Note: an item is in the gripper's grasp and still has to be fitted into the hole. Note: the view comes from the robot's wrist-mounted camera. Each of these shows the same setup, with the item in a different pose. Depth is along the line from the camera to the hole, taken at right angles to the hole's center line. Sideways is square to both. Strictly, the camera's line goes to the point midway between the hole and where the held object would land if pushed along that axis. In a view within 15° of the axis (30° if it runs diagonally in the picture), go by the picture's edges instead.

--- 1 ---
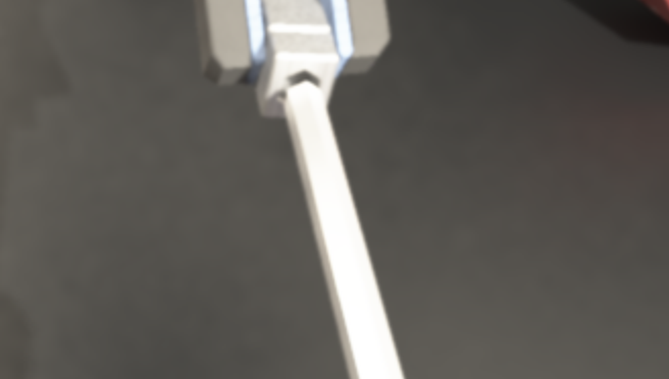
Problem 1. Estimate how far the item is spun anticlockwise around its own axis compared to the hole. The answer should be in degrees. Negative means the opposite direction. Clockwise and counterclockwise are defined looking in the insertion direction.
0
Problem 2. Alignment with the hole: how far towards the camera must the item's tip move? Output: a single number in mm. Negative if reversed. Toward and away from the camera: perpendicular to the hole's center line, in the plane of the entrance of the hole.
0.0
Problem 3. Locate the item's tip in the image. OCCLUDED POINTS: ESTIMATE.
(301, 97)
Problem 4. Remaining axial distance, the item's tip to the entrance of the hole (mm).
2.1 mm

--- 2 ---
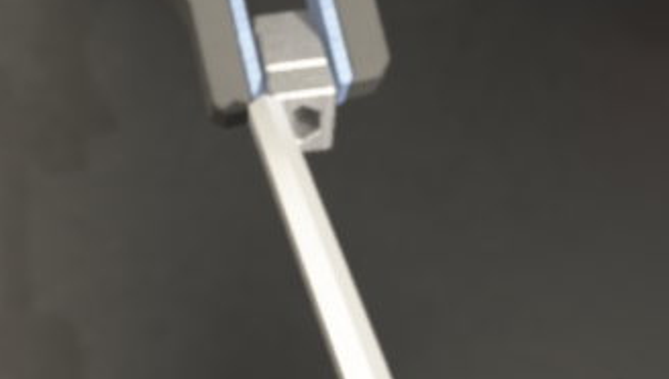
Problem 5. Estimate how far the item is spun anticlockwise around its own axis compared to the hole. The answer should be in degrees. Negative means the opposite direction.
2
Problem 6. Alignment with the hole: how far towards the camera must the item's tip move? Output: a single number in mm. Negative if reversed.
-5.0
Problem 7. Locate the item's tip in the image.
(263, 109)
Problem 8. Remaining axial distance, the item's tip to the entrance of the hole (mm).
1.0 mm

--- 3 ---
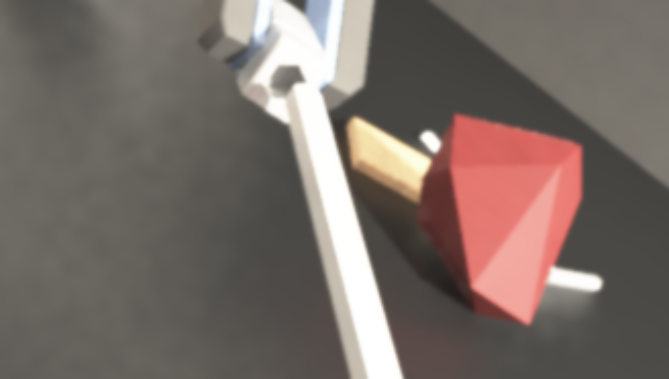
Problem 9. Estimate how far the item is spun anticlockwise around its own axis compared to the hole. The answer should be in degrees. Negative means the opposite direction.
6
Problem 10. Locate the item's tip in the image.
(301, 97)
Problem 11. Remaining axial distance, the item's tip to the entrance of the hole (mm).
6.7 mm

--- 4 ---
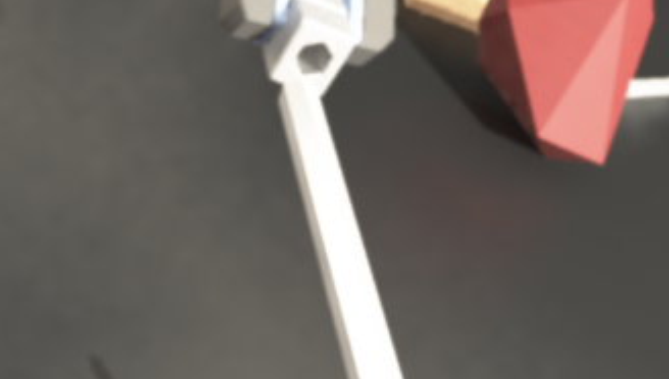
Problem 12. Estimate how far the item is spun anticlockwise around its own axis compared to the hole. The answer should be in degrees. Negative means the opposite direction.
14
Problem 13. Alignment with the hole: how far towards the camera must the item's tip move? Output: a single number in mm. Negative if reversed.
-2.2
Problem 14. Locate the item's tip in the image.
(296, 92)
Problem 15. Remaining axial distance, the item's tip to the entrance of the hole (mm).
9.4 mm

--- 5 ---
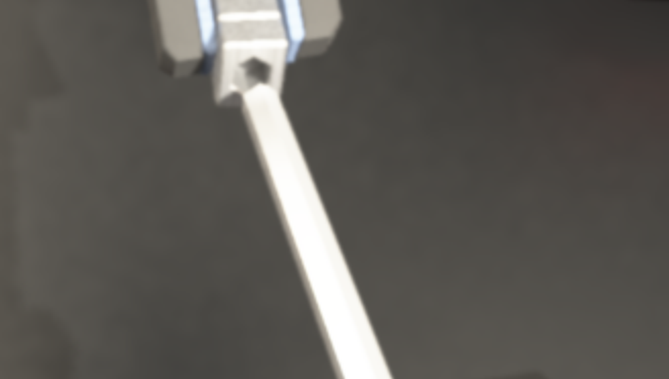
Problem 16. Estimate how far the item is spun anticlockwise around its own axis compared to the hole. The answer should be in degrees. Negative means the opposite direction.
4
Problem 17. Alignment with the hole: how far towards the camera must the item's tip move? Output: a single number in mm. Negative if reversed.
1.2
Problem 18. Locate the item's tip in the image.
(258, 99)
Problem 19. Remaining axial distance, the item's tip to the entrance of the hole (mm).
4.3 mm
